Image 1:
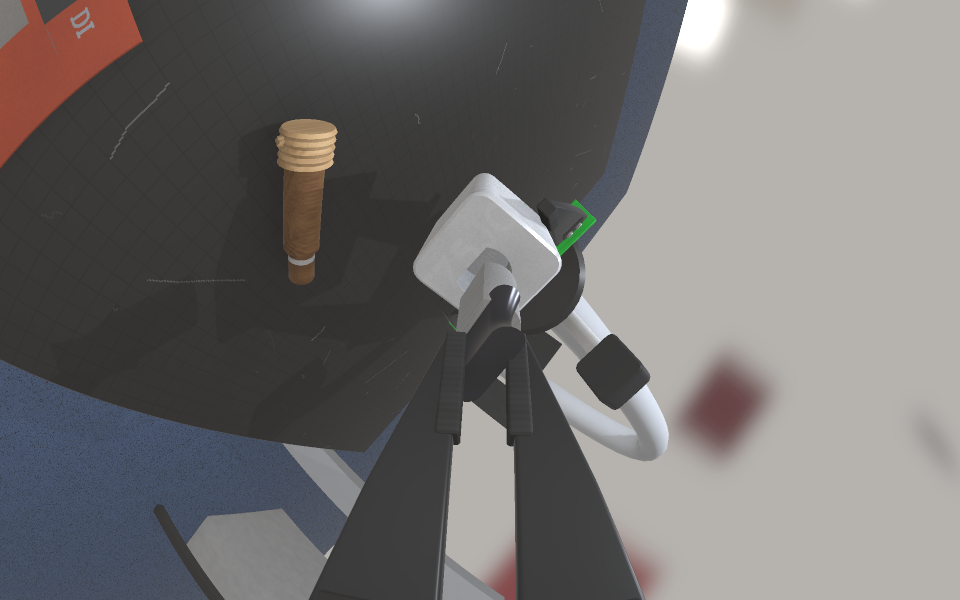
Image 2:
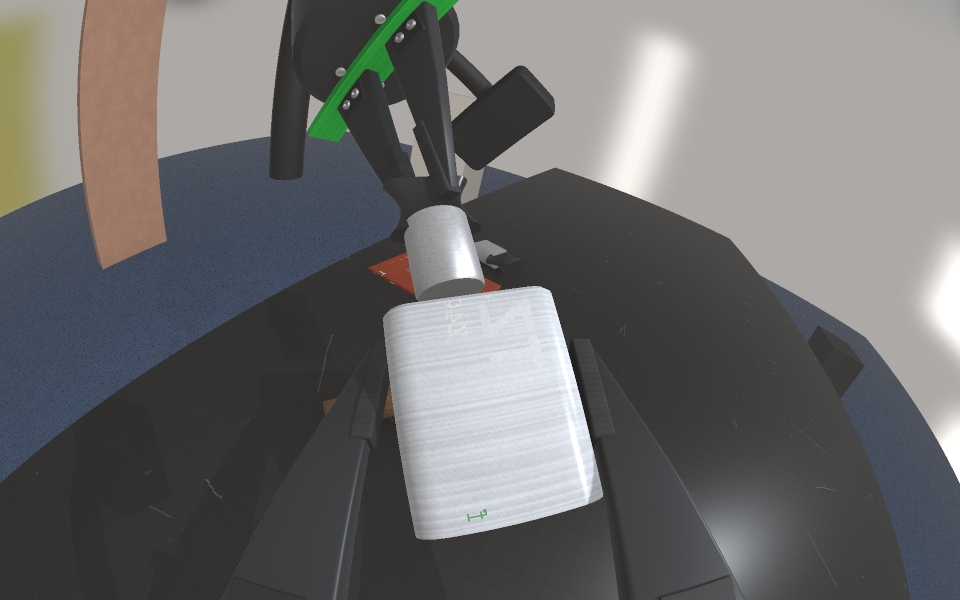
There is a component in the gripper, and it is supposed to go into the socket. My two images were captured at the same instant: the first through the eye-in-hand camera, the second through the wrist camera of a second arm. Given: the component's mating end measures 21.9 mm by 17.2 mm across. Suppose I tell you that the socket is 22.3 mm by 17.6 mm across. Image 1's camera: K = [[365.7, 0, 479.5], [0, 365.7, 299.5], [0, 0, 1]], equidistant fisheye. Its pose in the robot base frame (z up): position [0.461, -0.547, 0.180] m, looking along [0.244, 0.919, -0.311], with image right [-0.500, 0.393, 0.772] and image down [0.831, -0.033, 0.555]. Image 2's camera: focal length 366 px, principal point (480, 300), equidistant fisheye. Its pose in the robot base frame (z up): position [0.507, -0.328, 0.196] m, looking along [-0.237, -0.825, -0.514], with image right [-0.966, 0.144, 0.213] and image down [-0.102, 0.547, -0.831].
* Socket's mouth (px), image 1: (483, 274)
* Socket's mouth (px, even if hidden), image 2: (455, 326)
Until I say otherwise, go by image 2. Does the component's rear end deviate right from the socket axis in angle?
No
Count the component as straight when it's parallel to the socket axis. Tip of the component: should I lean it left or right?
Left.
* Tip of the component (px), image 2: (451, 293)
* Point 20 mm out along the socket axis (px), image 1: (482, 297)
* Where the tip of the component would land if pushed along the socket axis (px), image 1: (487, 276)
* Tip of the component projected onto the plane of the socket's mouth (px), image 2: (456, 324)
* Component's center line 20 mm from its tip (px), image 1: (486, 318)
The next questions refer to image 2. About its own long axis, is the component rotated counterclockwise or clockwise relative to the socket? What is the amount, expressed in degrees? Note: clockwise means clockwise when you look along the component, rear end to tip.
10 deg counterclockwise
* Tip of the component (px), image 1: (486, 287)
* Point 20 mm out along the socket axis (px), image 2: (445, 268)
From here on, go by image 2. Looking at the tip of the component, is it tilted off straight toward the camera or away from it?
Away
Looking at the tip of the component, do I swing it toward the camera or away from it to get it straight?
Toward
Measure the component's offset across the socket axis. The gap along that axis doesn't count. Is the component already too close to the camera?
Yes
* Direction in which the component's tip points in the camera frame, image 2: [0.25, 0.91, -0.32]
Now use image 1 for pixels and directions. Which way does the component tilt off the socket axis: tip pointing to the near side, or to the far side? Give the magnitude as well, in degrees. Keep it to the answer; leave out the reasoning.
5 deg to the near side
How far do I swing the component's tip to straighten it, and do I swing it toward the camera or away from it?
5°, away from the camera
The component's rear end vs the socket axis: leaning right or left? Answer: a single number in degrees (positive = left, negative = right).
-1
